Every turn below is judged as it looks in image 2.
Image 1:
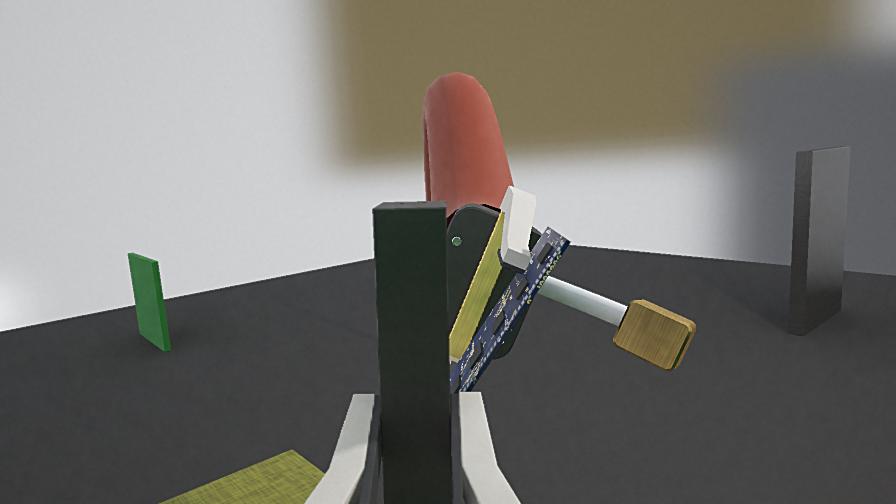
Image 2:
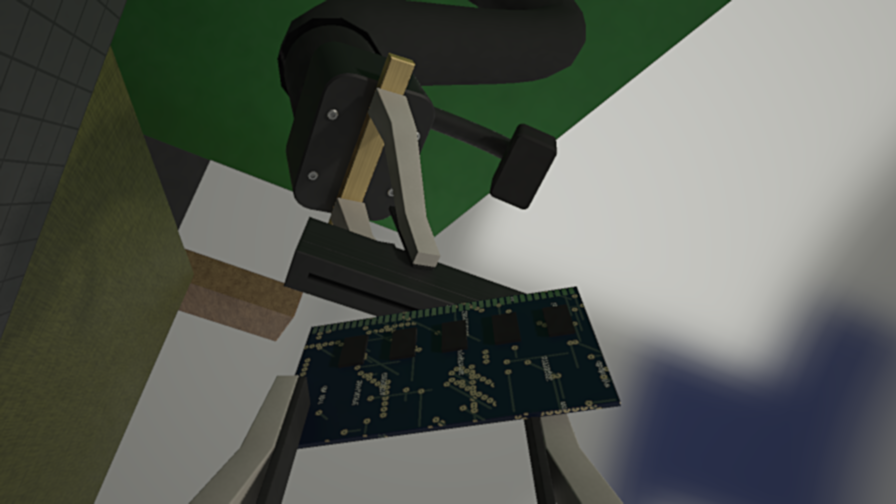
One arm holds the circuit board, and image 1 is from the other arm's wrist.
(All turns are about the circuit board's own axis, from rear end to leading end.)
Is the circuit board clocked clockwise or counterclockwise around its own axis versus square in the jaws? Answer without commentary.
Counterclockwise
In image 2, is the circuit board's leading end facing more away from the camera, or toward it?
Away
